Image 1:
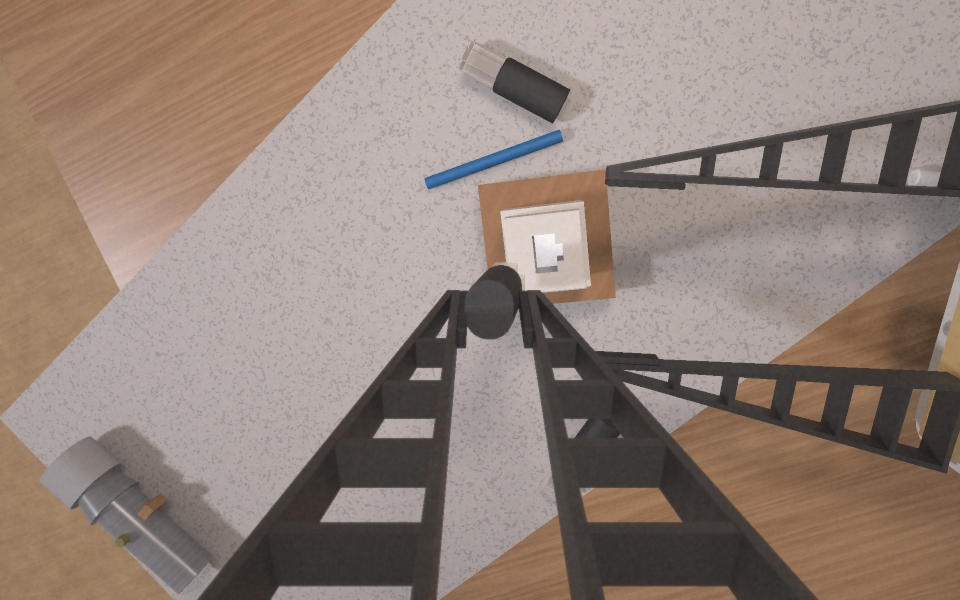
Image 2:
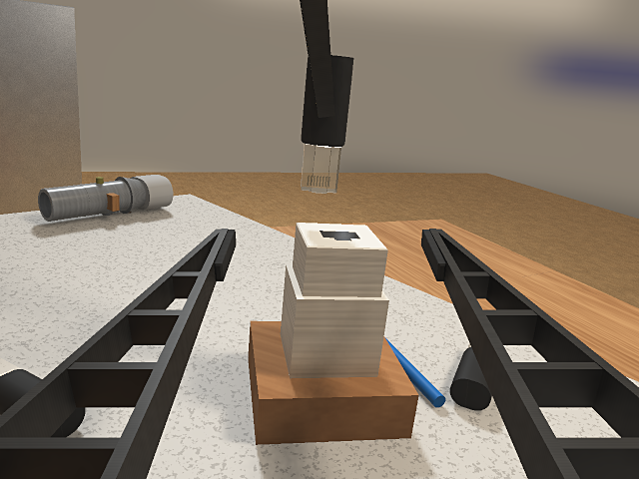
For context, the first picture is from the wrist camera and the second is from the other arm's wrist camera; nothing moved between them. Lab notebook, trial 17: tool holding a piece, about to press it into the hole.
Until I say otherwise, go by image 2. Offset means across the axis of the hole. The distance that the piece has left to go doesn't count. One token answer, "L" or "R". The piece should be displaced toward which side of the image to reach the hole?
R
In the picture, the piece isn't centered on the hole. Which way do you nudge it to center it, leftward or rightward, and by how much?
Rightward, 8.4 mm
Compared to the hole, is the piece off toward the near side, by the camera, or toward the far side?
Toward the far side, 10.2 mm.
